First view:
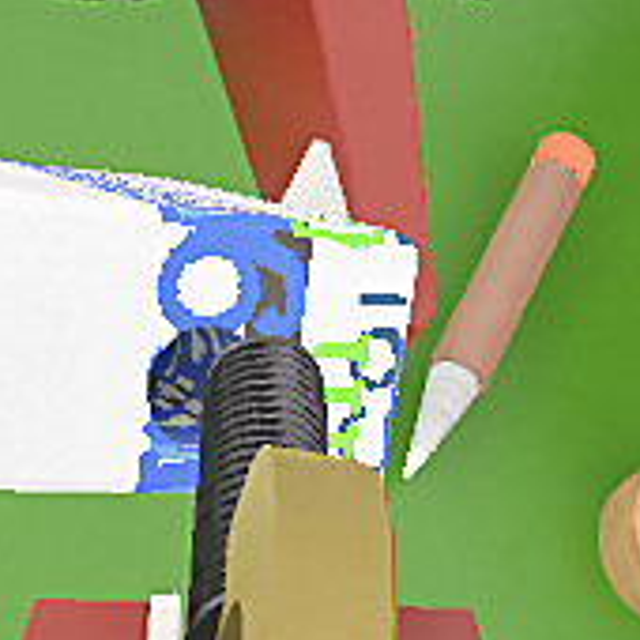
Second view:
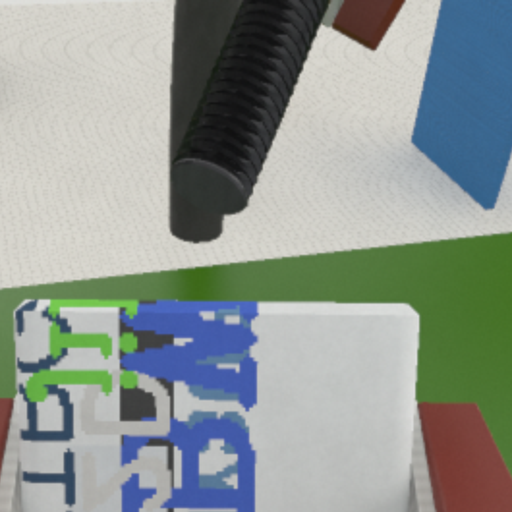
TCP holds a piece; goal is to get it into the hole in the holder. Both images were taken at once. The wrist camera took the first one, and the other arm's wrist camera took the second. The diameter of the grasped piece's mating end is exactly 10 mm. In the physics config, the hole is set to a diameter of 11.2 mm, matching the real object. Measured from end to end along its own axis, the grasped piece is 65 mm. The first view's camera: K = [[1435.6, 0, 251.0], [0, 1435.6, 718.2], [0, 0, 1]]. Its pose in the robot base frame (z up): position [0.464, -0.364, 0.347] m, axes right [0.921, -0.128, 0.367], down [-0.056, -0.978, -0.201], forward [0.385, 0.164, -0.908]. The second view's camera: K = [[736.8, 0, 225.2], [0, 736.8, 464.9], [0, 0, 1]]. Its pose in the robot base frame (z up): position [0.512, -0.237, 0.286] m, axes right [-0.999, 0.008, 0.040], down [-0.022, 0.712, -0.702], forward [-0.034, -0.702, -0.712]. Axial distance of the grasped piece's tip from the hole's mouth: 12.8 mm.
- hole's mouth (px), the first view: (206, 388)
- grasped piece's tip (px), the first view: (265, 386)
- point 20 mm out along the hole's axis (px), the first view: (299, 440)
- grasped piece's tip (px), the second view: (207, 190)
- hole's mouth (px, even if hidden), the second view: (205, 305)
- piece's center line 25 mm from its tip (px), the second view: (280, 17)
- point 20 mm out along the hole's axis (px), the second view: (206, 130)
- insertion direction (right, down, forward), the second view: [-0.01, 0.98, 0.18]
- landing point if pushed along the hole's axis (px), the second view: (206, 304)
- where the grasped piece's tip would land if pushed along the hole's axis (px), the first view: (207, 357)
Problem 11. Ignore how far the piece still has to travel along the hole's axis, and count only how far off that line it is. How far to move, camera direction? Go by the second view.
3 mm away from the camera.
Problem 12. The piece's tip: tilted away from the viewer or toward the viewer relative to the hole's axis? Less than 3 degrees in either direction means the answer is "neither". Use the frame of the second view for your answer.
toward
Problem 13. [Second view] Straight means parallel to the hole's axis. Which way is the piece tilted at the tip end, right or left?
Left
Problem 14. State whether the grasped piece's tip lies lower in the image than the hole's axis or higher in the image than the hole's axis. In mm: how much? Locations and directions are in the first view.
higher, 2 mm
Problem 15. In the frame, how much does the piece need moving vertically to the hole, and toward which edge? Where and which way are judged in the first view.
2 mm, toward the bottom edge
